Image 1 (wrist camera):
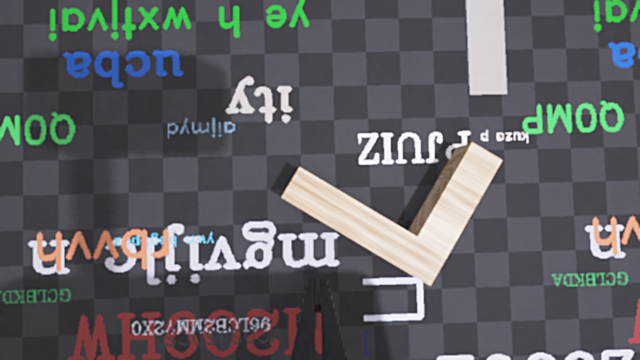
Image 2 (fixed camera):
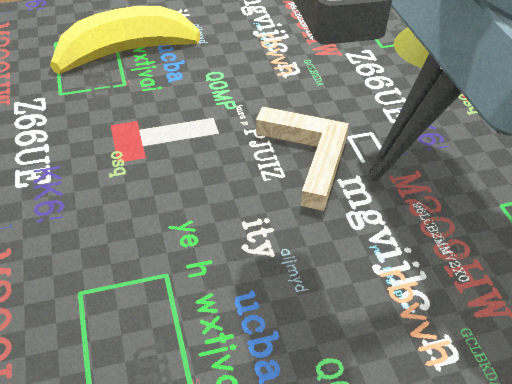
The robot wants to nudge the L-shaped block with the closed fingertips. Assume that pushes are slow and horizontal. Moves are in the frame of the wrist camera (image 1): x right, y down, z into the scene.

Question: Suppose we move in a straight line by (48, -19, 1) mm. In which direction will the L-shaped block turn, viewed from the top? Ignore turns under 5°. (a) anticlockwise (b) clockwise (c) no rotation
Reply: a
